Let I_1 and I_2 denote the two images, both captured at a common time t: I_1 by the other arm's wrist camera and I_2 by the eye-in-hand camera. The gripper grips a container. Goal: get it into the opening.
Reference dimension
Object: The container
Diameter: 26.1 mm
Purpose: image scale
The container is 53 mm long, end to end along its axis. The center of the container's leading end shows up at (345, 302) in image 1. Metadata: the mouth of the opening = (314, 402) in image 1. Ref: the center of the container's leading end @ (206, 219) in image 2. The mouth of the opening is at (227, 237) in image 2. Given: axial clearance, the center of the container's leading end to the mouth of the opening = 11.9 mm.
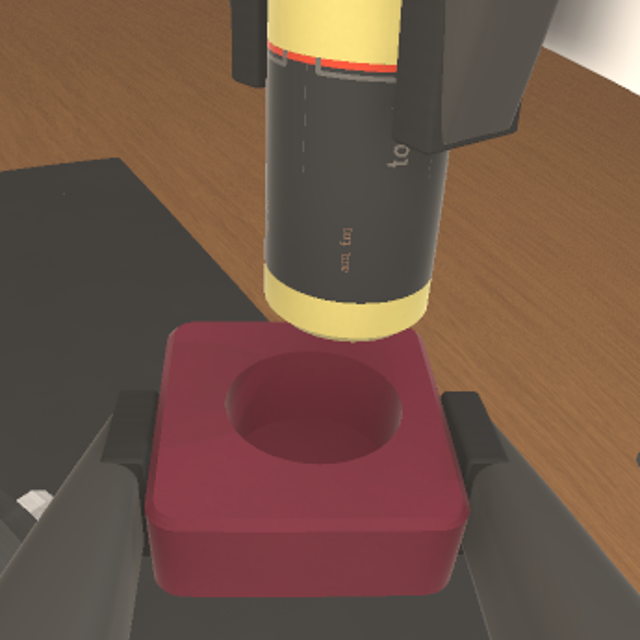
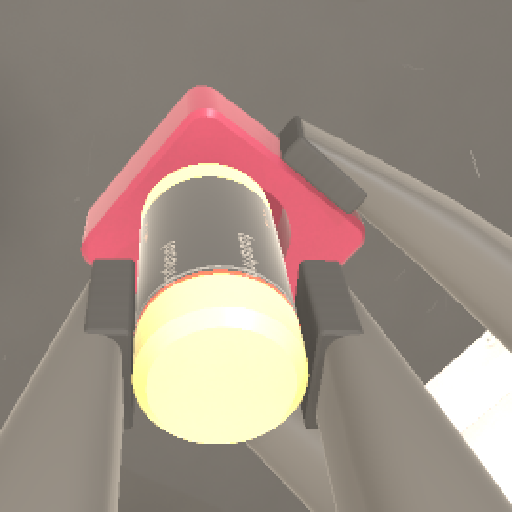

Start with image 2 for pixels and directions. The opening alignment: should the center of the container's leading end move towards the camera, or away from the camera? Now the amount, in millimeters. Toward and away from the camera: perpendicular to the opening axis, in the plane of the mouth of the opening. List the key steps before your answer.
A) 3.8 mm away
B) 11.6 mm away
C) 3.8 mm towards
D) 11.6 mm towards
Image 2: leading end at (206, 219), opening at (227, 237)
Image 1: leading end at (345, 302), opening at (314, 402)
Let g be the gap along the axis, d the offset away from image 2's camera, and s the offset to the right in image 2
s ≈ -4.1 mm
In image 2 it looks -4.4 mm out along the axis: 0.49 g + 0.87 d + 0.02 s = -4.4
In image 1 it looks 16.5 mm out along the axis: 0.78 g - 0.5 d - 0.39 s = 16.5
Solving: g = 11.7 mm, d = -11.6 mm
Answer: B
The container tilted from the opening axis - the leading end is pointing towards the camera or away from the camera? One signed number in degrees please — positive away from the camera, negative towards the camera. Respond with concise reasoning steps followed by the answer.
If it were straight, the container would be seen about 28° from end-on
It's seen about 28° from end-on
Its rear end leans 28 - 28 = 0°
Answer: 0
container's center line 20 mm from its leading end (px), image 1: (354, 189)
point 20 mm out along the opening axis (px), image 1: (321, 295)
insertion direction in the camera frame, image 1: [0.00, 0.73, 0.69]
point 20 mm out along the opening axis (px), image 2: (234, 285)
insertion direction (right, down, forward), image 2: [-0.01, -0.58, 0.82]
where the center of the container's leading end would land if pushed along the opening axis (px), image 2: (203, 193)
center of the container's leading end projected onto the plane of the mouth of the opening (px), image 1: (340, 361)
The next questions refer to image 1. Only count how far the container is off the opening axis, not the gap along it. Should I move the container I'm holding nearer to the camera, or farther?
I should move it nearer.
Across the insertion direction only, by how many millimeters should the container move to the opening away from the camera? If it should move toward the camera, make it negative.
-11.6 mm
